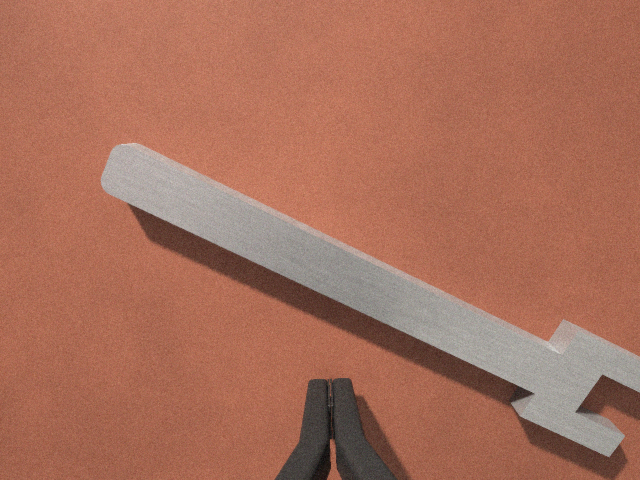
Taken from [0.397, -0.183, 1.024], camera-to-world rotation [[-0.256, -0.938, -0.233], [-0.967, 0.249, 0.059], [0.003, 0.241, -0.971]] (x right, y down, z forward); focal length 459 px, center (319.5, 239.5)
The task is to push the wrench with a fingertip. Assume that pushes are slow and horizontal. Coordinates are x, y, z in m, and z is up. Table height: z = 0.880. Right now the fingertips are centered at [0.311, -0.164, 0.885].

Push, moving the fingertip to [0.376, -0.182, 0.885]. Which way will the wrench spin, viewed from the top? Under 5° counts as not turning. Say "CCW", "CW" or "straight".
CW

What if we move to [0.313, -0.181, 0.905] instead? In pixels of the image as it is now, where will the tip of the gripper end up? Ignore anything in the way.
[384, 412]
